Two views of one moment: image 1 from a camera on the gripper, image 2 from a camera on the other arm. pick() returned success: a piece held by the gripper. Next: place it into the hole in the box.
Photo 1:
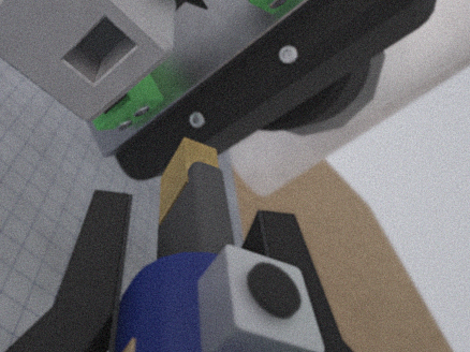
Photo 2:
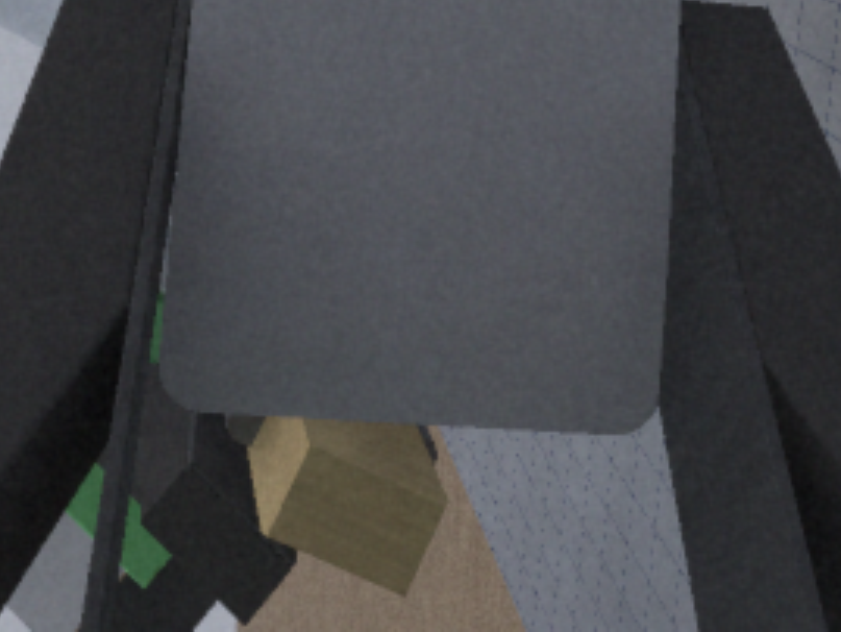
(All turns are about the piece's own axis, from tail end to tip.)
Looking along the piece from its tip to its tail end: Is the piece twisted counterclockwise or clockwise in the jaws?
counterclockwise
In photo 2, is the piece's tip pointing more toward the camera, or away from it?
toward
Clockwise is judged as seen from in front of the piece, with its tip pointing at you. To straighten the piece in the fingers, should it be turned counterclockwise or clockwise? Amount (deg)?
clockwise, 16°
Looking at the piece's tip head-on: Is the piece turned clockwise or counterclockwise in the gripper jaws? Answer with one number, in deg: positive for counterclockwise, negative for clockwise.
16
